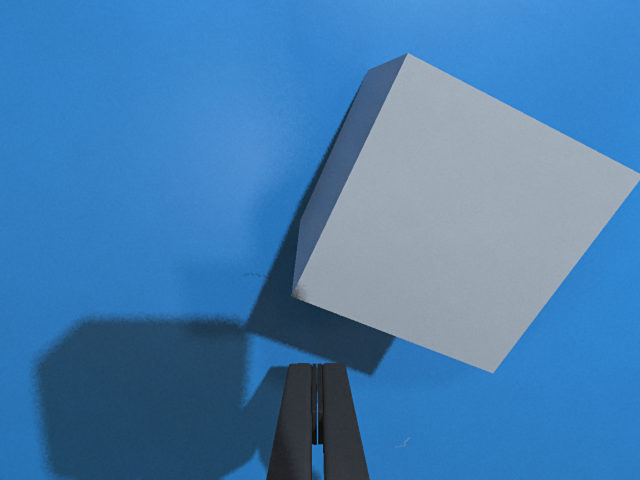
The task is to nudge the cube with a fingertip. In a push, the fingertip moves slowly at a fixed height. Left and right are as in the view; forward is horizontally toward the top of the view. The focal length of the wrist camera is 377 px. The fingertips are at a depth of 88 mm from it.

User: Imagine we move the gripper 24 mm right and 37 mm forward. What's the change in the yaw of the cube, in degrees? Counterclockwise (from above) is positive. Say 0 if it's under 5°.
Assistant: 26

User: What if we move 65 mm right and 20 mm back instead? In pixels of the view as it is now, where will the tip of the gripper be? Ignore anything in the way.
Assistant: (571, 439)

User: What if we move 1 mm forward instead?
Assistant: (317, 376)

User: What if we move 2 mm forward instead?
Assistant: (317, 373)
